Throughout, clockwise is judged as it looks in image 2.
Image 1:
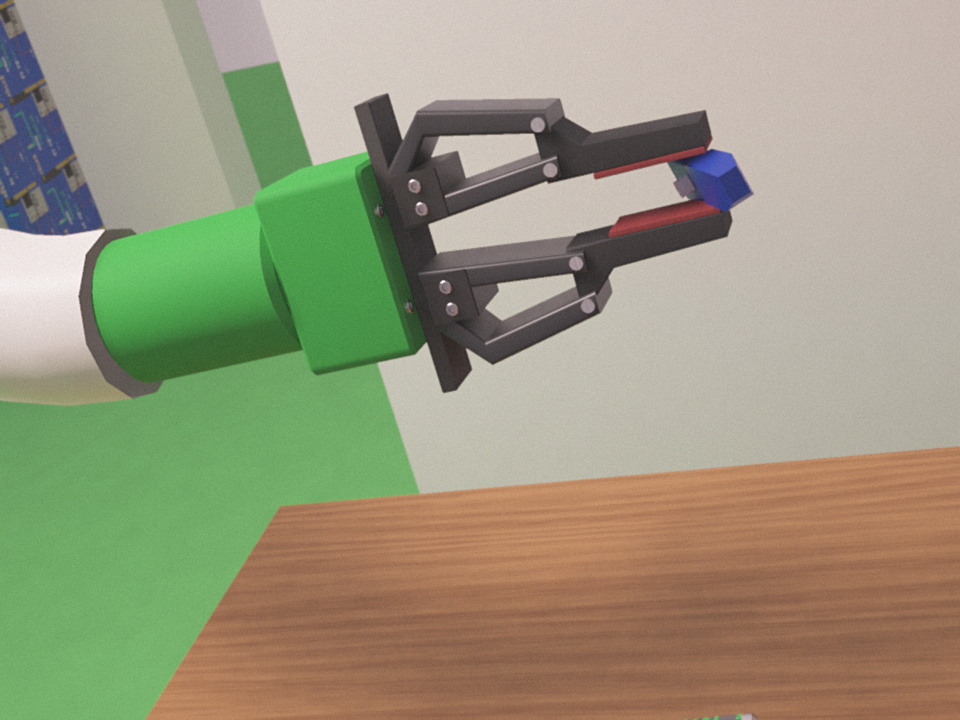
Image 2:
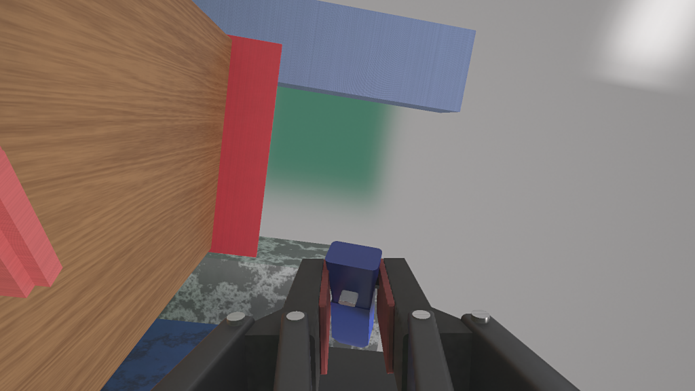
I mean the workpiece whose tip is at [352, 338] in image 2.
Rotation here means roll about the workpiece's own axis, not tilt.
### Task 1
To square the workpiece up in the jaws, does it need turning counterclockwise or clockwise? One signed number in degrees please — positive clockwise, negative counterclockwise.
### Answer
-15
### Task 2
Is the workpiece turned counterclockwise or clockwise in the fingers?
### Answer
Clockwise
